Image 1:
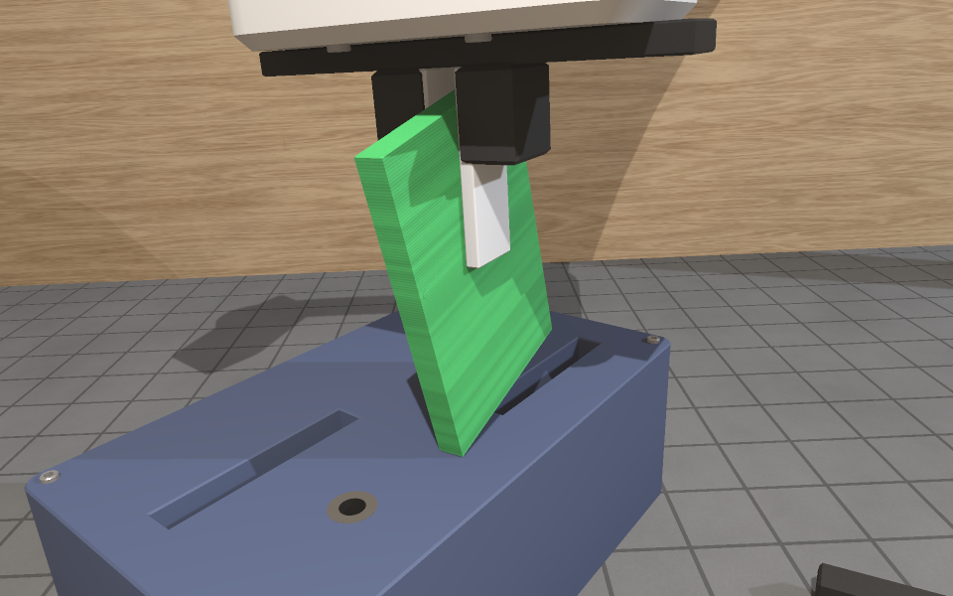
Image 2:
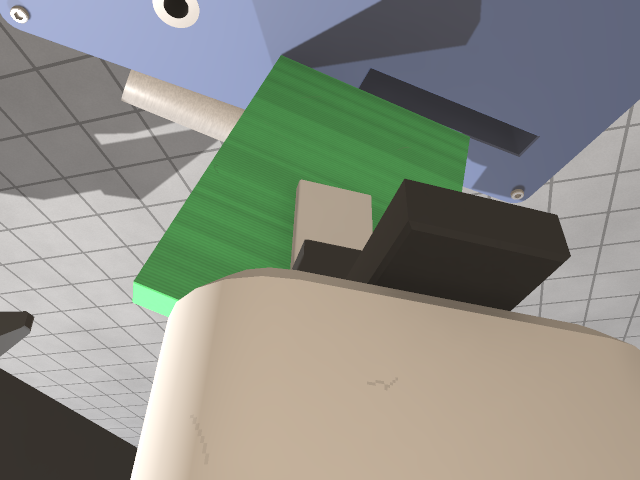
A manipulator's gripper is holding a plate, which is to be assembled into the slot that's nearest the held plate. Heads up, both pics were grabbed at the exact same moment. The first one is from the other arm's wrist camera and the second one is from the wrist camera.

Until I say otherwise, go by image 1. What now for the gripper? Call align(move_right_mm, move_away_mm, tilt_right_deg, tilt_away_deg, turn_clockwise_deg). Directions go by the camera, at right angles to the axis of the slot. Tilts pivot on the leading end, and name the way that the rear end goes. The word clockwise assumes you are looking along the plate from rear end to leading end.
align(12.7, 21.6, 8, 12, 7)
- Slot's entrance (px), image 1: [544, 371]
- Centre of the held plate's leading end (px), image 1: [501, 384]
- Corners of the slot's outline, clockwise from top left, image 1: [477, 405], [578, 337], [600, 342], [502, 414]
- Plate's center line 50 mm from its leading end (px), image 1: [467, 225]
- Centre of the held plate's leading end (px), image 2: [371, 105]
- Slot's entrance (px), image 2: [450, 115]
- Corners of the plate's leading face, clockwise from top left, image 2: [281, 54], [470, 136], [457, 154], [275, 76]
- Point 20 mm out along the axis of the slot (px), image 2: [458, 164]
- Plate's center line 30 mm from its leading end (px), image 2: [345, 175]
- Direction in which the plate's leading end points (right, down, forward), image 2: [0.27, -0.71, 0.65]
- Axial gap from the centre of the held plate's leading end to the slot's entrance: 0.7 cm
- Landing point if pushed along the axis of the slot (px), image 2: [371, 89]
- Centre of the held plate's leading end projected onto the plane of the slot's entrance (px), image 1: [501, 406]
